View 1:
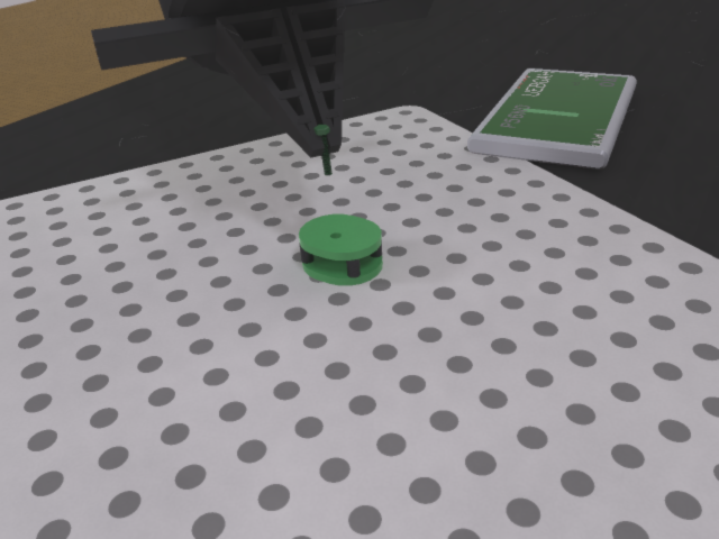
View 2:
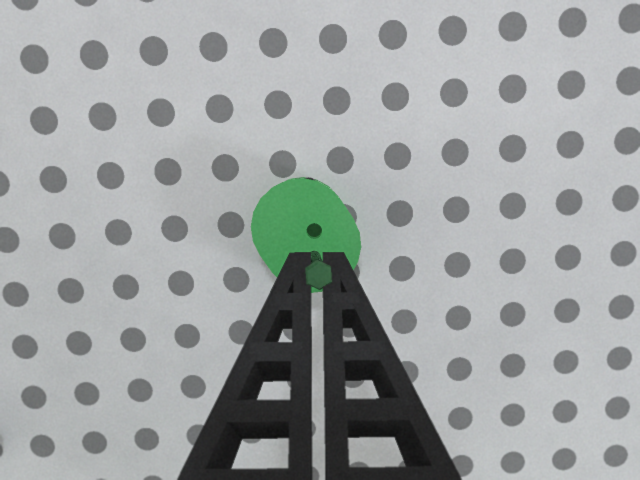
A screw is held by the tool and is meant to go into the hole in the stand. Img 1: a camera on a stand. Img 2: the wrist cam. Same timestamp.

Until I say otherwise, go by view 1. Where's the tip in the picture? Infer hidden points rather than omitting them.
(328, 174)
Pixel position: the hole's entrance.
(336, 235)
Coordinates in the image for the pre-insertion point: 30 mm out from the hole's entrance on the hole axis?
(329, 162)
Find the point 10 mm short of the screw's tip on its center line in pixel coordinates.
(324, 148)
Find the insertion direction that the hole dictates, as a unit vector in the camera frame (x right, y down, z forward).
[0.06, 0.84, 0.54]
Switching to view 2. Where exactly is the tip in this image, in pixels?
(314, 256)
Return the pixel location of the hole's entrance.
(314, 231)
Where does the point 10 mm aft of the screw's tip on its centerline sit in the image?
(316, 266)
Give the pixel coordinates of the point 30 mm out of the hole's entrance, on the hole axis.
(313, 251)
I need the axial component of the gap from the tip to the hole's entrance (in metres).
0.0245
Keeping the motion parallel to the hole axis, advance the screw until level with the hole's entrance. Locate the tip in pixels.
(314, 239)
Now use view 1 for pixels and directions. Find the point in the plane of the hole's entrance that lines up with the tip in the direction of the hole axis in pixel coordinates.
(333, 233)
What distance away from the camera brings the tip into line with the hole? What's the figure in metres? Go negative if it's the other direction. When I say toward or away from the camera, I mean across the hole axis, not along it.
-0.0021
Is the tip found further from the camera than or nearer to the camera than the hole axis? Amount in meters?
0.0021 m further
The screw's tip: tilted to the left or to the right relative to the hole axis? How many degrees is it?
3 degrees right
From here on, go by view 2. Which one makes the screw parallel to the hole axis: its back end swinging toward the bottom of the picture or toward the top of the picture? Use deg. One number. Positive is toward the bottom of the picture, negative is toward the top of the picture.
0
